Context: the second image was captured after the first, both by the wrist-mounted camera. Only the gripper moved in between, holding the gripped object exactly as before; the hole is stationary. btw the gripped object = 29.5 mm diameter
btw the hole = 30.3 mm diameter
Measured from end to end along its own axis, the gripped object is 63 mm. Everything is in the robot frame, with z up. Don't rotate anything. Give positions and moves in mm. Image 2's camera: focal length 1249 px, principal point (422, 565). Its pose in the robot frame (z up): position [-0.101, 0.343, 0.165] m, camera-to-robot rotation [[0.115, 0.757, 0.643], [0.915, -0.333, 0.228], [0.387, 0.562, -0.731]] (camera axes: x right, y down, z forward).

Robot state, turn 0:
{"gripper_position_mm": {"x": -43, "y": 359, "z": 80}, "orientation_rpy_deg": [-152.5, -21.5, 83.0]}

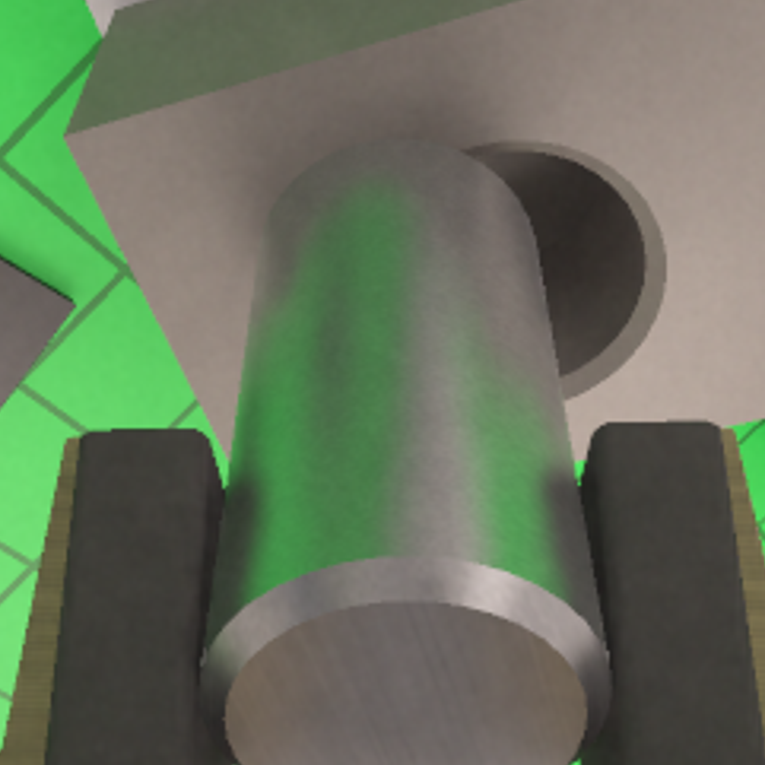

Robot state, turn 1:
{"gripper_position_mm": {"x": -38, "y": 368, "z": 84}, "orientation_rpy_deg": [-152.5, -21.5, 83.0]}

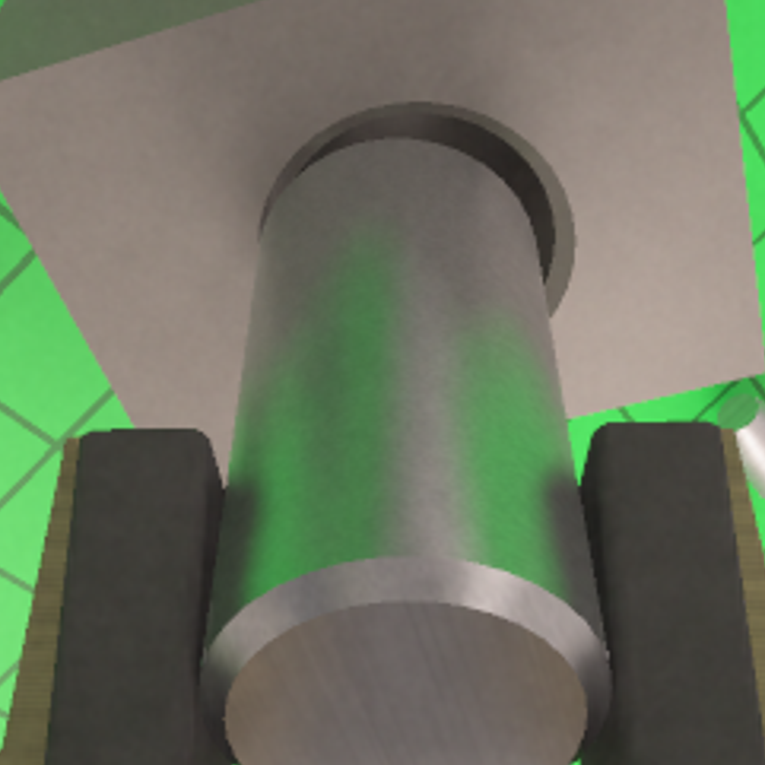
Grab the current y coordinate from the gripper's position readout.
368

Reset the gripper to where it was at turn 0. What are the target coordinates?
{"x": -43, "y": 359, "z": 80}

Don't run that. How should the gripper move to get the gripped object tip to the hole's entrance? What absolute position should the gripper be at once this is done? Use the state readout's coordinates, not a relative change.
{"x": -37, "y": 371, "z": 83}
